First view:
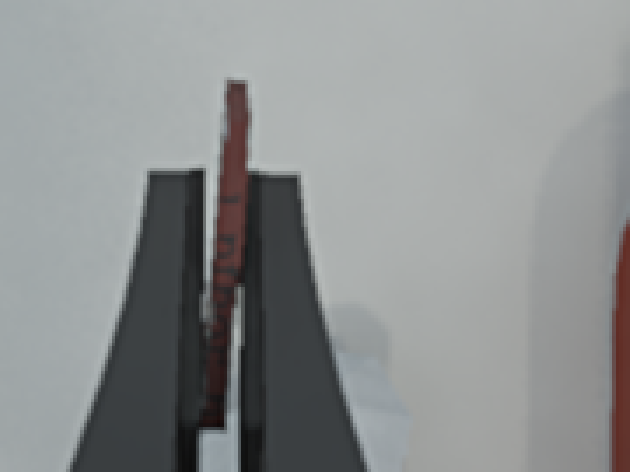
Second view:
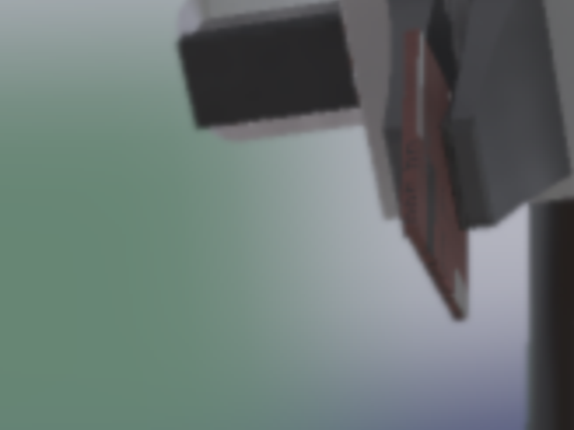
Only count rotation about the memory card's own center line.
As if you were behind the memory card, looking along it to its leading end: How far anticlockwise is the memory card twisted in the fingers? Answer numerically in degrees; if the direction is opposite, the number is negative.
-4

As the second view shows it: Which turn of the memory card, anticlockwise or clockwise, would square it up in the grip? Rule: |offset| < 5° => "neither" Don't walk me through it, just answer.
neither

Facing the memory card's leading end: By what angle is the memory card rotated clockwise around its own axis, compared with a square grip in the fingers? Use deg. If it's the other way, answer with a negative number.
-4

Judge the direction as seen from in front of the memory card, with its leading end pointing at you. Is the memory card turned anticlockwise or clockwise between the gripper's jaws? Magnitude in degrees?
4° anticlockwise

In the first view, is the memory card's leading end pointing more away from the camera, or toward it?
away
